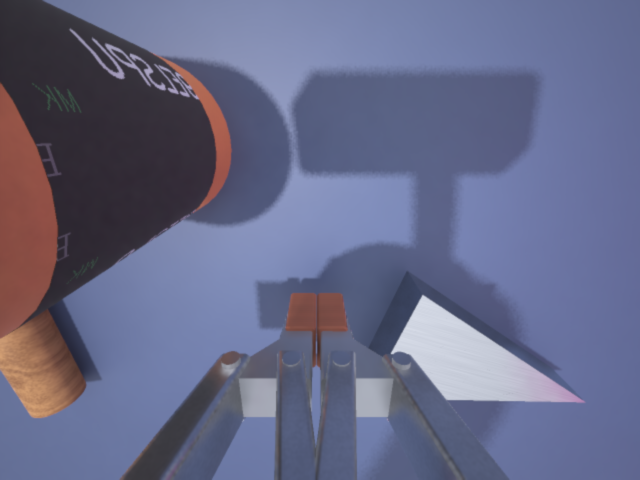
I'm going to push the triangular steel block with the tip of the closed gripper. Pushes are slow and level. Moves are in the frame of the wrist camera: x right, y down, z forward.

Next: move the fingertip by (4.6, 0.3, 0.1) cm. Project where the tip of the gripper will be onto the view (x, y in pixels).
(437, 317)

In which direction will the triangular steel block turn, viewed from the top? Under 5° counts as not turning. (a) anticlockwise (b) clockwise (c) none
b
